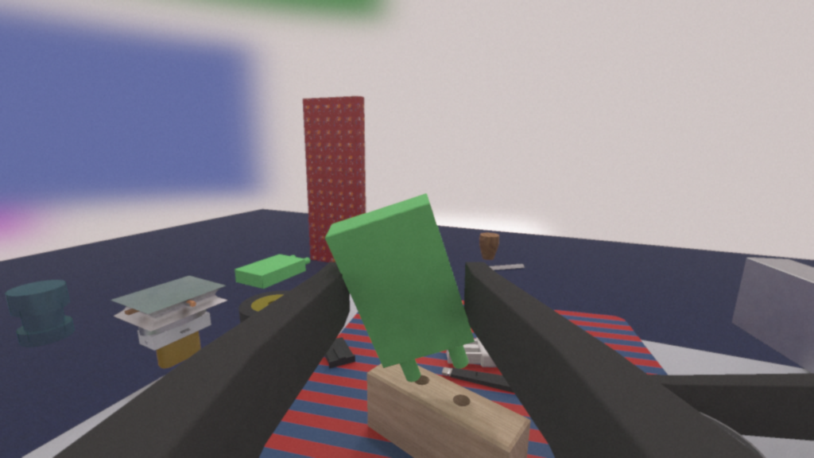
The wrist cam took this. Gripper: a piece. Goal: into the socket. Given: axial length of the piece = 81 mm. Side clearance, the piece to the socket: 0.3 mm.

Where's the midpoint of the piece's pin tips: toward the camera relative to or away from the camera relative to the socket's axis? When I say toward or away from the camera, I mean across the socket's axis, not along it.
toward
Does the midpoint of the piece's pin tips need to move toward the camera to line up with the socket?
no
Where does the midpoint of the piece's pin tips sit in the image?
(437, 370)
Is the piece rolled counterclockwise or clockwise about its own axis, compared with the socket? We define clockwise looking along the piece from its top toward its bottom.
counterclockwise
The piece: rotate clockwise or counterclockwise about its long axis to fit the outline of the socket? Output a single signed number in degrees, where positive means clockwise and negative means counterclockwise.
40
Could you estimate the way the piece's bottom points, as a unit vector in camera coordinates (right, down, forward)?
[0.32, 0.89, 0.33]
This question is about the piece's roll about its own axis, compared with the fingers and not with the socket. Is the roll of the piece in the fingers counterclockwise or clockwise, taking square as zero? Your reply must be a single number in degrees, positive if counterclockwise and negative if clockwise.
2
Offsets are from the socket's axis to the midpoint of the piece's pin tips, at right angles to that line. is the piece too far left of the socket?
yes
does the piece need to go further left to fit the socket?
no
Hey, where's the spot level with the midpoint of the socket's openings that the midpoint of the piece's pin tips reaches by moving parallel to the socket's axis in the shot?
(436, 393)
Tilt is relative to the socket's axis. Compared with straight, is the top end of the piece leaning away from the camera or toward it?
Toward
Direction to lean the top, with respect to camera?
Away from the camera.
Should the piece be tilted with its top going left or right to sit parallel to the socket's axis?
right
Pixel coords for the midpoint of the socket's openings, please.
(440, 389)
